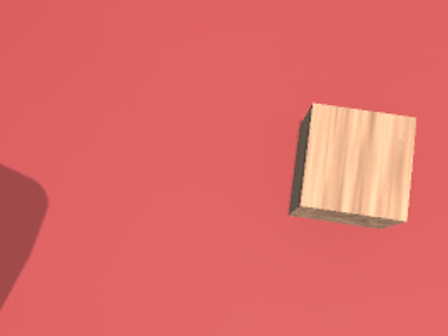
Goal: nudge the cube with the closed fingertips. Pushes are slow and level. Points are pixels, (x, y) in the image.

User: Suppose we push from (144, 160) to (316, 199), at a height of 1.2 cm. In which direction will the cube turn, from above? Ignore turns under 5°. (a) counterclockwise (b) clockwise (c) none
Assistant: a
